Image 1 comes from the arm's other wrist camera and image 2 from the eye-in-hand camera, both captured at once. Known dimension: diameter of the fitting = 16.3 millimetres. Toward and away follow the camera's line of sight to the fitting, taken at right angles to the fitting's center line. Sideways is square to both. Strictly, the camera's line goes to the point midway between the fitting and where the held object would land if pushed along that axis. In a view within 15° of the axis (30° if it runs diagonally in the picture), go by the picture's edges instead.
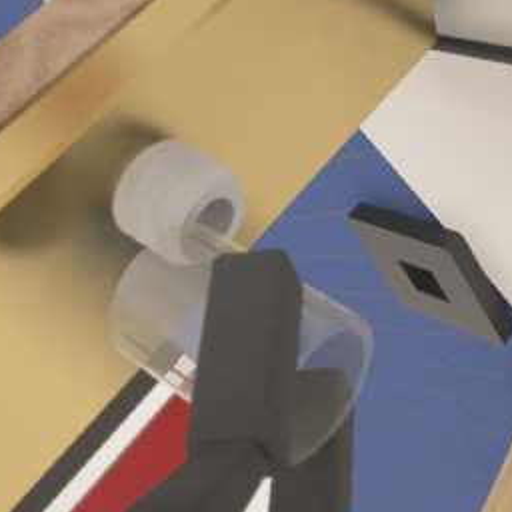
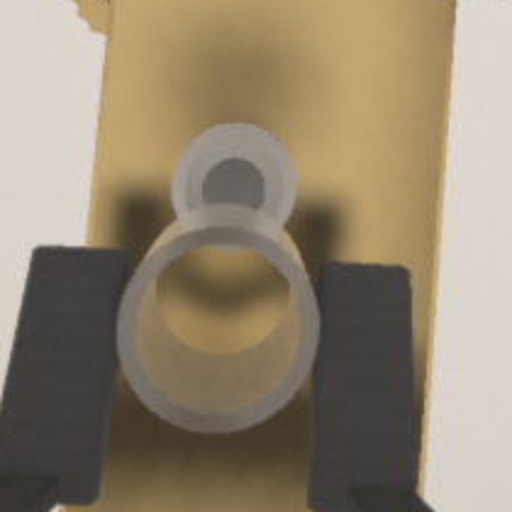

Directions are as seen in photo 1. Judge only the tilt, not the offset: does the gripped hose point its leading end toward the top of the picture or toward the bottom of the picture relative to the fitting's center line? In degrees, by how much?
1 degree down

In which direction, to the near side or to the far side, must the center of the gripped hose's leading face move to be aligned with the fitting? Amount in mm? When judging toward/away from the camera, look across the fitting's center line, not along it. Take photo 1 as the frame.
3.3 mm to the far side

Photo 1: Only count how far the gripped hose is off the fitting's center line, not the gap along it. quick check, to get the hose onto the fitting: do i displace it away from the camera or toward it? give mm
away from the camera, 3.3 mm
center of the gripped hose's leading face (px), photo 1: (167,289)
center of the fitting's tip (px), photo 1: (213,223)
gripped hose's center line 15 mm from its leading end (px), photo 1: (242,338)
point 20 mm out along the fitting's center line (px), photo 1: (312,284)
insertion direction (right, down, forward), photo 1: [-0.79, -0.34, 0.50]
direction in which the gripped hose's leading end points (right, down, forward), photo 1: [-0.81, -0.33, 0.49]
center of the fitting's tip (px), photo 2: (234,189)
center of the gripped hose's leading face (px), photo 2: (223,285)
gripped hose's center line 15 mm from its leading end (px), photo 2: (221,305)
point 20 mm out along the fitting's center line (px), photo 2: (232,206)
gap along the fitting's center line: 2.4 mm
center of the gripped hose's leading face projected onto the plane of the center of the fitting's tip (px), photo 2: (223,282)
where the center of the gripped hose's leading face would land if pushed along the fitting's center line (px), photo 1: (156,281)
